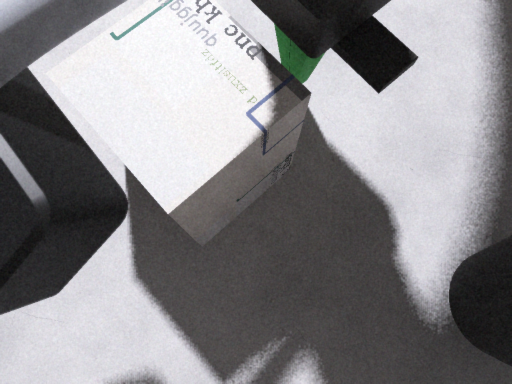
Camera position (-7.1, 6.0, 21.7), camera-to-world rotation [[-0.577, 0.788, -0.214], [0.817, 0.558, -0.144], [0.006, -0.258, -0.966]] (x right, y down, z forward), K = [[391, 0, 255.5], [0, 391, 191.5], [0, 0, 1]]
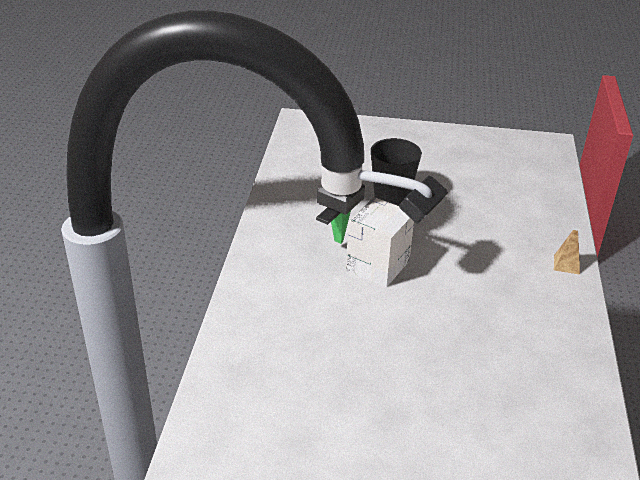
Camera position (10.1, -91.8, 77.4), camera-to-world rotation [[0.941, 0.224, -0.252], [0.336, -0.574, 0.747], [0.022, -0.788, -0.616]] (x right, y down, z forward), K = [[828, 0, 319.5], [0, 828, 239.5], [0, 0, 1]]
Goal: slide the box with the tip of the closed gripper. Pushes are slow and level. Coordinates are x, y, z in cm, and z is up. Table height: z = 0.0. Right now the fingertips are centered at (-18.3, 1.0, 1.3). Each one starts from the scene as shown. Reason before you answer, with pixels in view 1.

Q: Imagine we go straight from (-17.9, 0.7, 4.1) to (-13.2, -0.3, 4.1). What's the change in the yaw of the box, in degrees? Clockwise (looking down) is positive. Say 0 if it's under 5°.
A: Center of mass: (195, 132)
Path: (292, 57) to (222, 114)
The line of the push goes through the center of mass.
That leaves almost no lever to turn it.
Answer: 0

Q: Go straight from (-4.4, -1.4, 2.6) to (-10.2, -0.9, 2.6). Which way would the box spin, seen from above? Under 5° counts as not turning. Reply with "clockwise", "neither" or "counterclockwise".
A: Center of mass: (195, 132)
Path: (97, 251) to (179, 165)
Looking along the push, its line passes 0.1 cm left of the center of mass.
That leaves almost no lever to turn it.
Answer: neither
